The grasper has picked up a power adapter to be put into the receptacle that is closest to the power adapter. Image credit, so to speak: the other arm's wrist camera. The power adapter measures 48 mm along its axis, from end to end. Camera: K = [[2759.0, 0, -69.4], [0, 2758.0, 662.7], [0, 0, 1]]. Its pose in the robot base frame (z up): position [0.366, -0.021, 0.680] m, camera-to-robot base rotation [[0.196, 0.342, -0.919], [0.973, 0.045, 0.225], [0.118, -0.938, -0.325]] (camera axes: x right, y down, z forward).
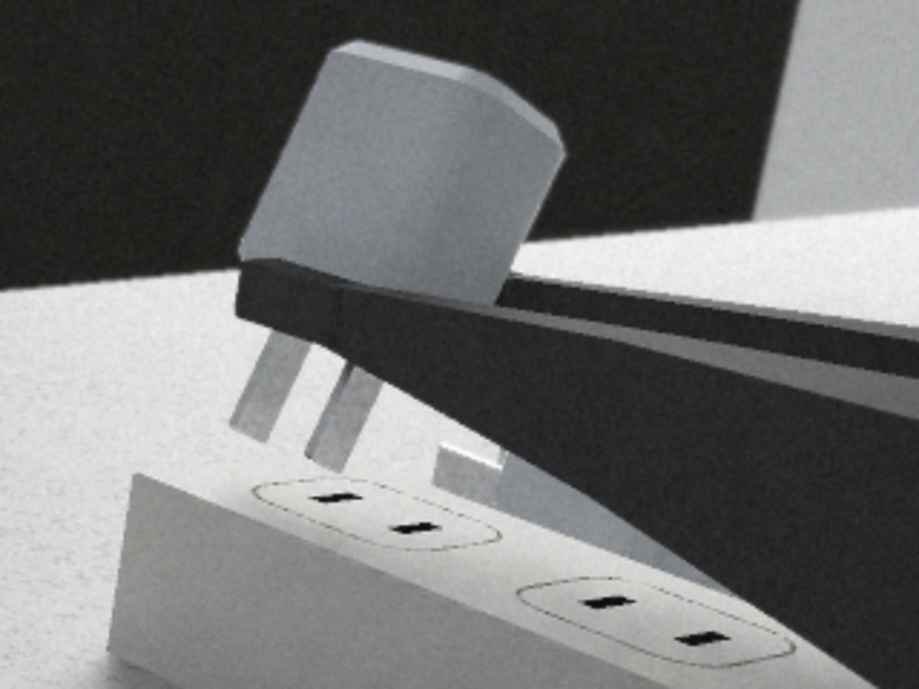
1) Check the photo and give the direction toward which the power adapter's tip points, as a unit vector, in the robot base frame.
[0.17, -0.35, -0.92]

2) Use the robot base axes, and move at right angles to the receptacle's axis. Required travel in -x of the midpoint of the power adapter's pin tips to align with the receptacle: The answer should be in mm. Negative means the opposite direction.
-6.3

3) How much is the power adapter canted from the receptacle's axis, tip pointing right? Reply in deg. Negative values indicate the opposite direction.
-15

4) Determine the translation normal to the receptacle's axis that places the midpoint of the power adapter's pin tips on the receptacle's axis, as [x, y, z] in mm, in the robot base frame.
[6.3, 10.5, 0.0]

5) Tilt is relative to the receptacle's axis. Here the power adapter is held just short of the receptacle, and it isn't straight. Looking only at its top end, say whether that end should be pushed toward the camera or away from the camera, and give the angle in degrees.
Toward the camera, 17°

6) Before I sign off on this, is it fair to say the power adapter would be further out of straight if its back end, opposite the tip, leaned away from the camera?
Yes

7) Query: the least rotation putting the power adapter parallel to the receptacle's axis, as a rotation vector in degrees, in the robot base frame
[21, 10, 0]

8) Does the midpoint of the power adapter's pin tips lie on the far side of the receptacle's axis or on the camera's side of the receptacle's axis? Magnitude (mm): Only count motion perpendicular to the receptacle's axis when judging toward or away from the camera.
2.0 mm to the far side

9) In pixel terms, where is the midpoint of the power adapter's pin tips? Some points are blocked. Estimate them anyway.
[283, 450]

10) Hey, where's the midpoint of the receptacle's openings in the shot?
[375, 512]

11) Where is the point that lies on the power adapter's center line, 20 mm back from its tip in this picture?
[354, 298]

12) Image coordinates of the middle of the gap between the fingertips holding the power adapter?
[342, 282]

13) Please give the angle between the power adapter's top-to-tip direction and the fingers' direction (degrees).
89

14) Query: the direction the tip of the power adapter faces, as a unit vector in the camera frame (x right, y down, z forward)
[-0.42, 0.91, 0.07]

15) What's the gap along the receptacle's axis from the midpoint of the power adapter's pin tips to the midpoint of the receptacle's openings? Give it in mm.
5.3 mm

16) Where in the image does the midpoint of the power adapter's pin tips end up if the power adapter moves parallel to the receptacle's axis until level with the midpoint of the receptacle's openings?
[276, 492]

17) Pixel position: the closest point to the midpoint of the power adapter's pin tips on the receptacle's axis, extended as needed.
[383, 470]

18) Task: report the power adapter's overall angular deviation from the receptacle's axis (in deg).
23
